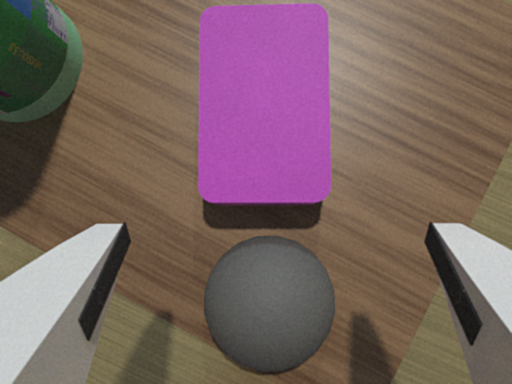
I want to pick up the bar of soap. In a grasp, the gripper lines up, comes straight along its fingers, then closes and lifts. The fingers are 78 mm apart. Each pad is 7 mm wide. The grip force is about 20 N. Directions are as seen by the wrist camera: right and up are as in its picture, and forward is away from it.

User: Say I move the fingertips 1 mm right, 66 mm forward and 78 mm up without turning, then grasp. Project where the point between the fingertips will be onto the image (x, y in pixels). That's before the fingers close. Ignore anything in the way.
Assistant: [270, 32]

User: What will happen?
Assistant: It's held firmly, and lifts cleanly.

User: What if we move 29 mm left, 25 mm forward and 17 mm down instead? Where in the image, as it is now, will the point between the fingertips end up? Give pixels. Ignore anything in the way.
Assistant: [181, 276]

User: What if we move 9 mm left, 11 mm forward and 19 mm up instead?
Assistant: [243, 160]

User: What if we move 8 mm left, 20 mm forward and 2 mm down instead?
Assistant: [246, 233]

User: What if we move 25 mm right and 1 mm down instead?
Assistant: [372, 235]

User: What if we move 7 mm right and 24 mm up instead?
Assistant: [301, 139]
